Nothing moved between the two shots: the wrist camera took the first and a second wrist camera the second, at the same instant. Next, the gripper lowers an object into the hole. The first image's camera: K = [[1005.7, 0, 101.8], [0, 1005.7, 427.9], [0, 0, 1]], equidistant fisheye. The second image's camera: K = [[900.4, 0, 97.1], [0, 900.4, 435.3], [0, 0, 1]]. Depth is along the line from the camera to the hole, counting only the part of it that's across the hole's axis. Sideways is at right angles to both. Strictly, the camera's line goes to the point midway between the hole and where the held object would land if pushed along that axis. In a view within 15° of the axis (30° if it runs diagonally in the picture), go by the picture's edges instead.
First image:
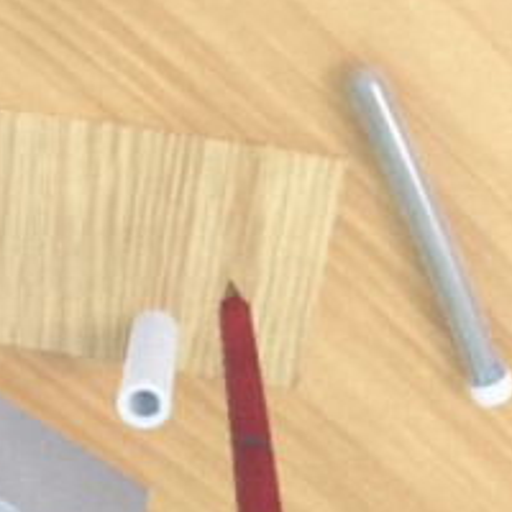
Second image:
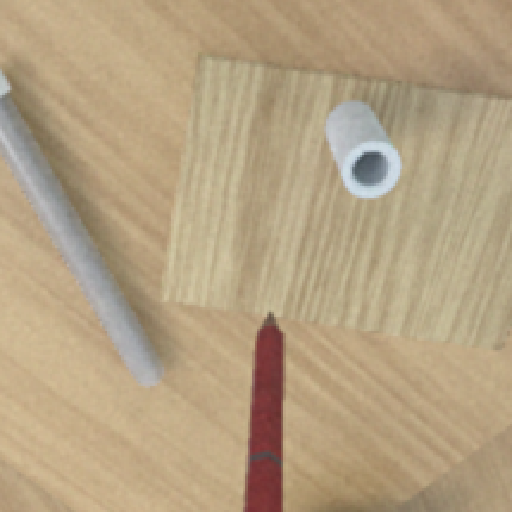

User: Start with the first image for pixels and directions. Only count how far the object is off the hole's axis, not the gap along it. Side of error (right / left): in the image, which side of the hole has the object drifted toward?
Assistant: Right

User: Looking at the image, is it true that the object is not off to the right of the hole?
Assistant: No

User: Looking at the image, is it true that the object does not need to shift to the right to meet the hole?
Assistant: Yes

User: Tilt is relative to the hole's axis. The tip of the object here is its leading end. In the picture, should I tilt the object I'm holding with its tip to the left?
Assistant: No

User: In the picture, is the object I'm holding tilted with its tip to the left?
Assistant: Yes

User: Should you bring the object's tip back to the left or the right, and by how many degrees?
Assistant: The right, 3°

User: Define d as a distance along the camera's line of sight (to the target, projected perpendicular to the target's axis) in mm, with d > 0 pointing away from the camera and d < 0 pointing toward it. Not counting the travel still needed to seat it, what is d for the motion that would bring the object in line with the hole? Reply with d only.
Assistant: 37
